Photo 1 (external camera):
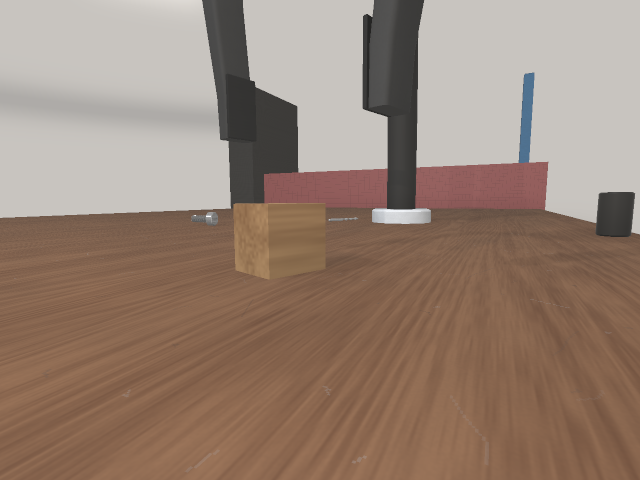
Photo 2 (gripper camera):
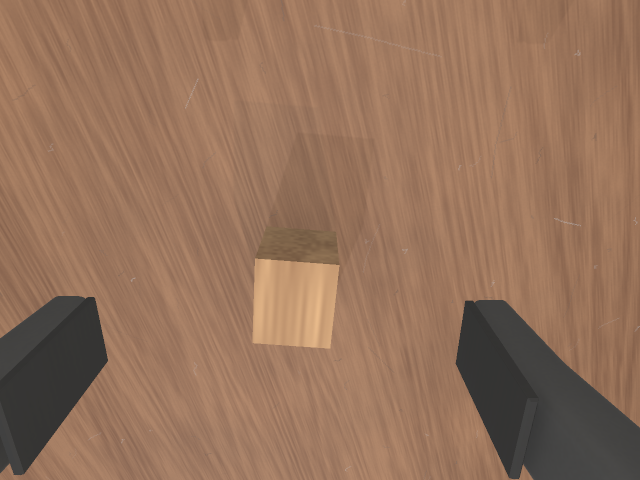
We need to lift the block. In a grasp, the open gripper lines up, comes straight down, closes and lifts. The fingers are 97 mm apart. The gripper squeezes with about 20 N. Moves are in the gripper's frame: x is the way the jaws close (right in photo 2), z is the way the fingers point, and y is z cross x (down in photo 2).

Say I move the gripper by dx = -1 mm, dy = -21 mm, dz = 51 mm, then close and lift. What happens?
The fingers miss it, and close on air.

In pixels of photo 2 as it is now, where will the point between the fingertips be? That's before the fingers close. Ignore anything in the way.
[289, 204]

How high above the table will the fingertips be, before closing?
23 mm
